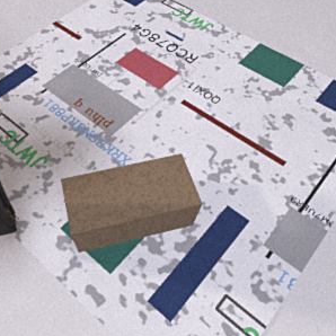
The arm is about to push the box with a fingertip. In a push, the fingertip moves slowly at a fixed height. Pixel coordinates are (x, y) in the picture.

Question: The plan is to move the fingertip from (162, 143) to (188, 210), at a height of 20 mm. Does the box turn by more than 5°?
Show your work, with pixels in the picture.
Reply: In the picture, it goes mostly down.
The center of mass is at (129, 203).
The push's line passes right of the center of mass.
Pushing down, right of the center of mass, turns it clockwise.
Answer: Yes.
